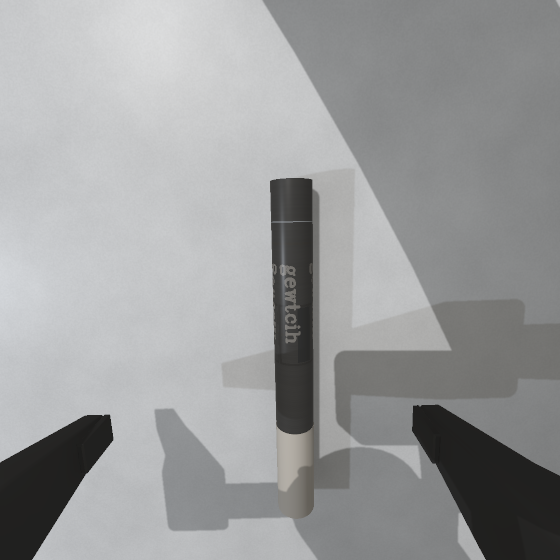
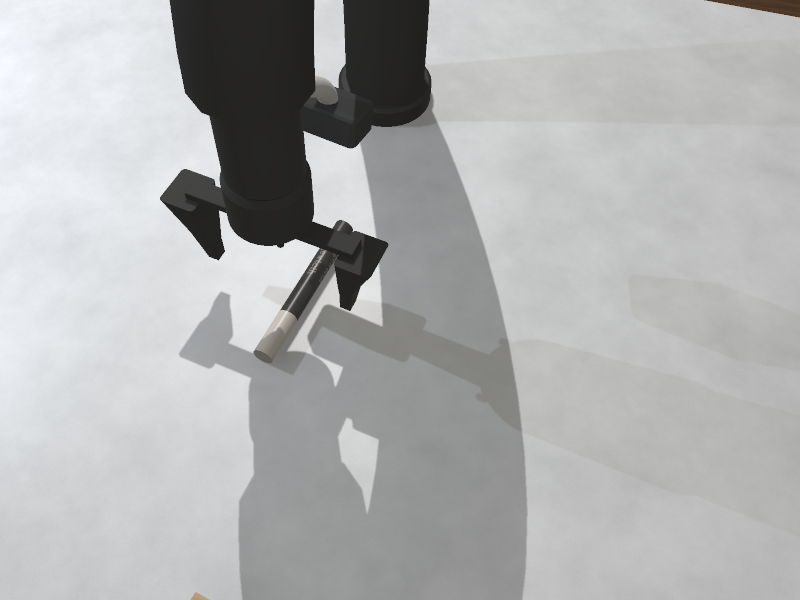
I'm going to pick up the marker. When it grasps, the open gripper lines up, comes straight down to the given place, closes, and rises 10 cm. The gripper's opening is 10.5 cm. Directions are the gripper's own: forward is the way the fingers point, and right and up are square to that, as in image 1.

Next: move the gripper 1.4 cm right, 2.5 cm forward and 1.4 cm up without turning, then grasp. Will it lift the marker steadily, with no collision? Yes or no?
Yes

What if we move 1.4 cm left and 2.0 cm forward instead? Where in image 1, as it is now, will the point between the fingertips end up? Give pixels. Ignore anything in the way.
[231, 393]

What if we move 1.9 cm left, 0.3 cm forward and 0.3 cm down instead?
[210, 425]

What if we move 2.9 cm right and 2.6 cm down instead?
[343, 484]

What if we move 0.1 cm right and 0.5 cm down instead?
[263, 435]

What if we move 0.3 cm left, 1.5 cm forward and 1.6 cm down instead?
[258, 436]

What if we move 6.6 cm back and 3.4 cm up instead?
[215, 492]
